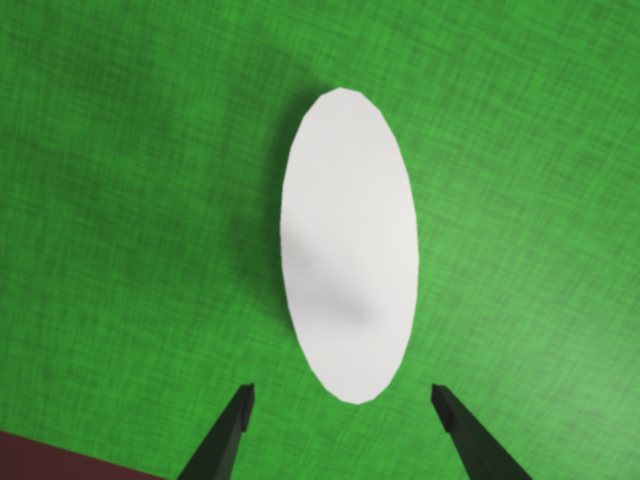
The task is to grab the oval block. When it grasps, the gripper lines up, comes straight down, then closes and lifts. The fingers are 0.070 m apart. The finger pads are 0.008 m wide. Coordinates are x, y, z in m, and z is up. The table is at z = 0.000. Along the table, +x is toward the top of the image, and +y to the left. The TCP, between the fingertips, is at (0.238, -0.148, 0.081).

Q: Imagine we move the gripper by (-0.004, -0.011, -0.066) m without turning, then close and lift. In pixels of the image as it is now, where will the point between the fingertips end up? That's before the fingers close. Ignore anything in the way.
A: (353, 321)

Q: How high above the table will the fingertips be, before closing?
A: 0.014 m

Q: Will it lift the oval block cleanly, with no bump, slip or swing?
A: Yes.

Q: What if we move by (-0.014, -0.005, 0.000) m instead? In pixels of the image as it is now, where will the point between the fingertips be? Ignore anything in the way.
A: (353, 421)

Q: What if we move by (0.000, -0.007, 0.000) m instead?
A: (361, 391)

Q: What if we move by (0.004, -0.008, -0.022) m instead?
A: (356, 351)

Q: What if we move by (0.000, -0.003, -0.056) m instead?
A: (341, 324)
